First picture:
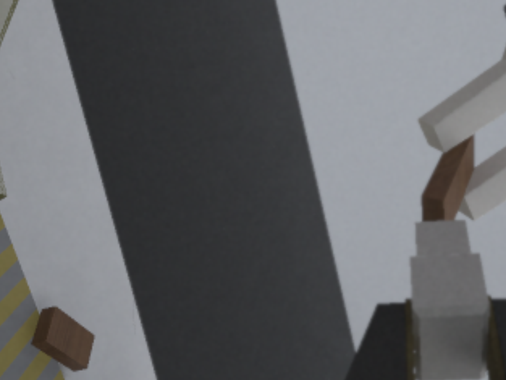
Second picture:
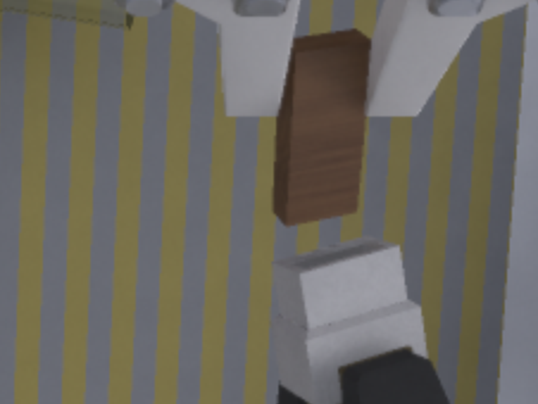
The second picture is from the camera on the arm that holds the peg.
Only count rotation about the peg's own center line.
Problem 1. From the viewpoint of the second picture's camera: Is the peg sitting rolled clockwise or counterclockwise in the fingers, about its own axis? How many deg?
Counterclockwise, 20.9°
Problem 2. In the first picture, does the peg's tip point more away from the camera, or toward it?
Toward
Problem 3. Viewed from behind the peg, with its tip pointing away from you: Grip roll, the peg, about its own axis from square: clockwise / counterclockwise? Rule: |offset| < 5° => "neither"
Counterclockwise
